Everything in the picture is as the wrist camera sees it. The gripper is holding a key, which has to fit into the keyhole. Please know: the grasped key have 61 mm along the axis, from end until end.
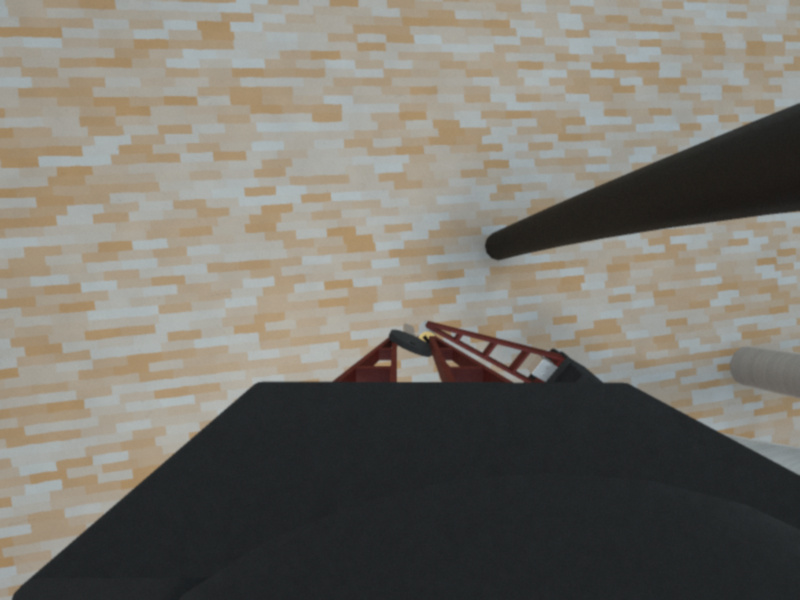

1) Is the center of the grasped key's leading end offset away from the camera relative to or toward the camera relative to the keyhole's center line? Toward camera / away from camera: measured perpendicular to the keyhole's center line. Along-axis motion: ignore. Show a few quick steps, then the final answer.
Tip at [408, 326], keyhole at [427, 340]
Gap along the axis ≈ 9.4 mm
Pushed straight in, it lands at [409, 322]
Its miss has a component of 16.0 px toward the camera
Scale that way ≈ 1.26 px/mm
Offset = 16.0 / 1.26 = 12.7 mm
=> toward
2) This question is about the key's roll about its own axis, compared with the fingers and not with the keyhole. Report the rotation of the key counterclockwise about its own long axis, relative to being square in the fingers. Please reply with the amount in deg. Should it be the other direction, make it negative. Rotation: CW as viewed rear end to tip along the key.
-23
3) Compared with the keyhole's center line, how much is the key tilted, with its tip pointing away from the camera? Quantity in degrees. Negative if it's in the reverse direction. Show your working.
If it were straight, the key would be seen about 15° from end-on
It's seen about 12° from end-on
Its rear end leans 15 - 12 = 3° toward the camera, so its tip points away from the camera
=> 3
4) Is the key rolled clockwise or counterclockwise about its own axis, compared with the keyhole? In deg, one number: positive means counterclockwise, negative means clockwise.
24
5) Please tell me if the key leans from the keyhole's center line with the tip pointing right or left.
left
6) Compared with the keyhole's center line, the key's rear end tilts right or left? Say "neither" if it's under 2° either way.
right
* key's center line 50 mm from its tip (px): [411, 343]
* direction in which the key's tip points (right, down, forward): [-0.01, -0.12, 0.99]
